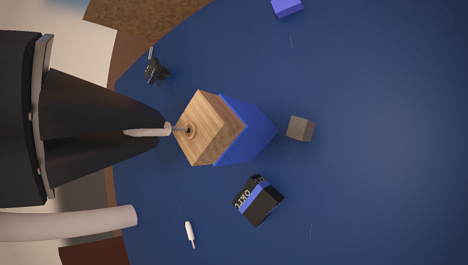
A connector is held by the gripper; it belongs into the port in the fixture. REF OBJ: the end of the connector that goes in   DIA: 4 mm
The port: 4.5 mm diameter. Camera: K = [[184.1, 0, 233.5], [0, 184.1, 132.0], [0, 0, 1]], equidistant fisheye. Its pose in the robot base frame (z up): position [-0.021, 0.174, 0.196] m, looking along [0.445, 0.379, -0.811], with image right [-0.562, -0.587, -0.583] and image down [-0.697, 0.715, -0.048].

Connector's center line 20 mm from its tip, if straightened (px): [165, 127]
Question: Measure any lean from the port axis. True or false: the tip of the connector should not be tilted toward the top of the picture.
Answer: True
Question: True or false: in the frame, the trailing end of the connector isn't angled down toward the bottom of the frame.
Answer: False
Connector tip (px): [186, 128]
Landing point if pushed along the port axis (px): [188, 129]
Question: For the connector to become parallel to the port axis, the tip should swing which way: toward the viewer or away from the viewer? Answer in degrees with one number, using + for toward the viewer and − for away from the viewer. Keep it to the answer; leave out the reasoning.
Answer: -2.3
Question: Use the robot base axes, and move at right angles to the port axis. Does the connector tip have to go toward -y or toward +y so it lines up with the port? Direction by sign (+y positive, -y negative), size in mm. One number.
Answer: 1.1
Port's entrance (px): [188, 130]
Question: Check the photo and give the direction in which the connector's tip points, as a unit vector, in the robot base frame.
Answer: [0.01, -0.07, -1.00]
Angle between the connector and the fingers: 0.0°
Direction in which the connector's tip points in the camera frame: [0.62, -0.01, 0.79]
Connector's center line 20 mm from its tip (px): [165, 128]
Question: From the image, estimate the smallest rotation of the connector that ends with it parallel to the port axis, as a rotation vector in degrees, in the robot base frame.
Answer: [4, 0, 0]
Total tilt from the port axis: 4.1°
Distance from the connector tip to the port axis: 1.2 mm
